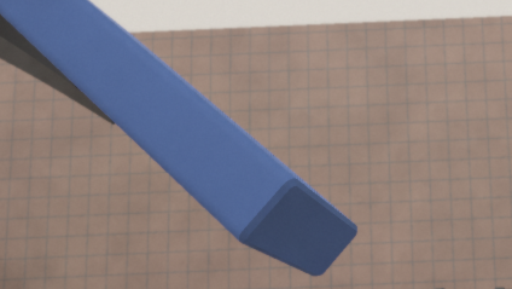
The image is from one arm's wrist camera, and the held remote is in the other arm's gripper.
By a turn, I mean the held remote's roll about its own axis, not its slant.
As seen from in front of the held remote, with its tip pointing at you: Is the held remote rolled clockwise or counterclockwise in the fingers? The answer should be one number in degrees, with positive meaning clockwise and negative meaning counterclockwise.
-28
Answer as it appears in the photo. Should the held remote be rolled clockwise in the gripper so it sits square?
Yes
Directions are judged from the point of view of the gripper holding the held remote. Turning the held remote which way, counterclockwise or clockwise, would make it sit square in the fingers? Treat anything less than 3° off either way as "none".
Counterclockwise
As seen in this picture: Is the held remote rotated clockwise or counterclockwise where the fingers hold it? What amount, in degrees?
Counterclockwise, 28°
